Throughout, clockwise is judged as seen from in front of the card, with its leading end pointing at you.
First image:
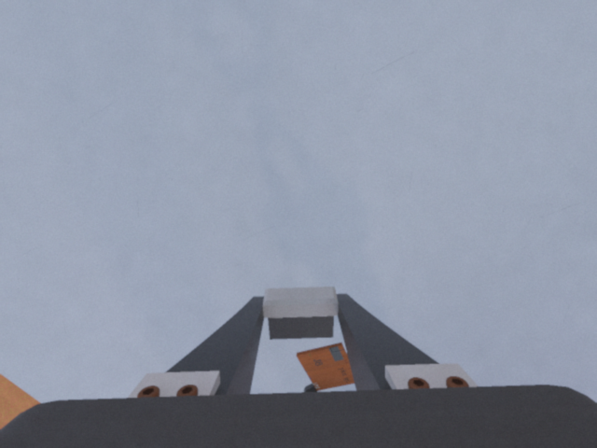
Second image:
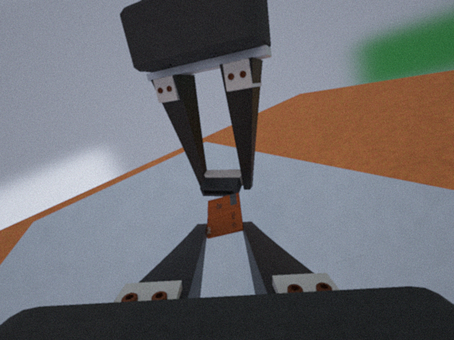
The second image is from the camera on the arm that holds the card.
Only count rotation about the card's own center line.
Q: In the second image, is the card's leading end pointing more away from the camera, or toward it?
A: Away
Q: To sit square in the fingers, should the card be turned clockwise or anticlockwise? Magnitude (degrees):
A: 17 deg anticlockwise
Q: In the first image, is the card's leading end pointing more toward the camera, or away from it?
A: Toward
